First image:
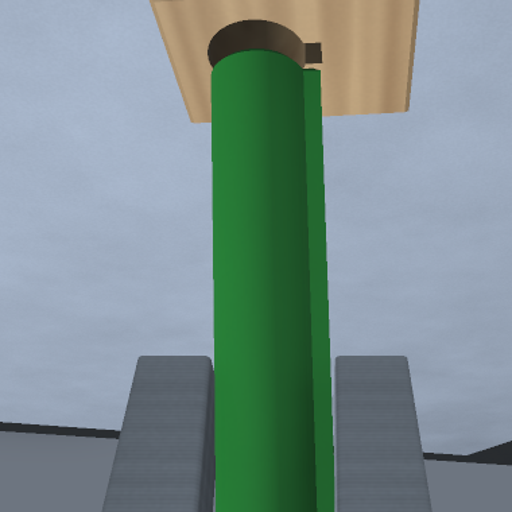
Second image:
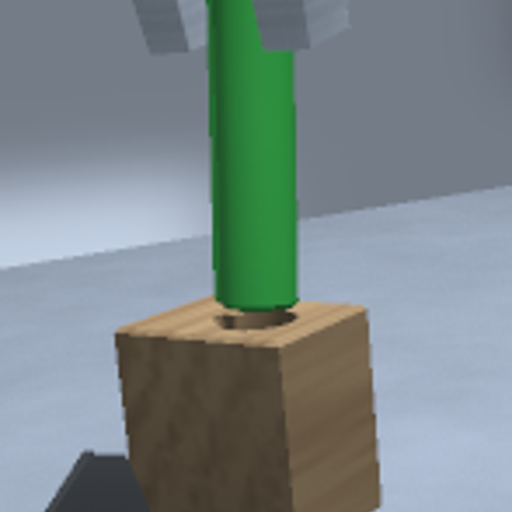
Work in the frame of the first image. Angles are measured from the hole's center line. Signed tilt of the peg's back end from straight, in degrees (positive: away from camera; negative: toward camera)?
+7°
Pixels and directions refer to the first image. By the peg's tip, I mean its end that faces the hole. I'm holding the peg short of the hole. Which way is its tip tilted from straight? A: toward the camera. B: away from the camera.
A
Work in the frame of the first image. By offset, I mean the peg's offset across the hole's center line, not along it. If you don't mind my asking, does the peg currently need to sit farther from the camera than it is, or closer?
closer
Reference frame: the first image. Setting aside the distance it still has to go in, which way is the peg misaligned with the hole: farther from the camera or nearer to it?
Farther
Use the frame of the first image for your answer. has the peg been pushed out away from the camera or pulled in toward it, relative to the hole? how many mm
pushed out away from the camera, 1.0 mm
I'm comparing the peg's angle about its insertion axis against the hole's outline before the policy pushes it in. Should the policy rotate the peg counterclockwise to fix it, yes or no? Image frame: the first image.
Yes.
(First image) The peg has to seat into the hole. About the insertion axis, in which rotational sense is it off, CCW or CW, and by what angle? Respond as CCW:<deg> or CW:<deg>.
CW:3
